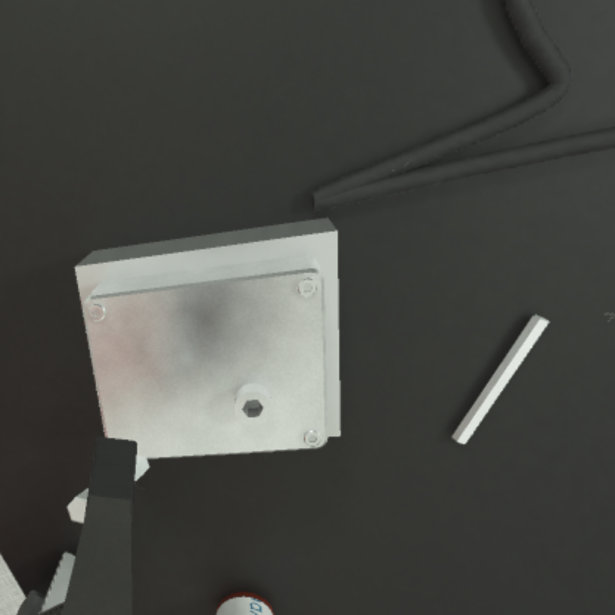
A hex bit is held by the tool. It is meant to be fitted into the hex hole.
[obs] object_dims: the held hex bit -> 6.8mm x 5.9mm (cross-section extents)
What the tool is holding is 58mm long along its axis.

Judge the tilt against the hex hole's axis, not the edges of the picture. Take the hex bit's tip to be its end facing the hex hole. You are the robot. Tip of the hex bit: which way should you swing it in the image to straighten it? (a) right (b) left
b
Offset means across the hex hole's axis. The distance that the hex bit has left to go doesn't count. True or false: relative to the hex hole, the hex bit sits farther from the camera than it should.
True
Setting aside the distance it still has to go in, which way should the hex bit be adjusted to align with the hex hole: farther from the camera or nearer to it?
Nearer
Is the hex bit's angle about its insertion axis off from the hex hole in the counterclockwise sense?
No.
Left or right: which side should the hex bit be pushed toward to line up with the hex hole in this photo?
right
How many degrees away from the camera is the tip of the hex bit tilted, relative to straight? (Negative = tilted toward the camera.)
15°
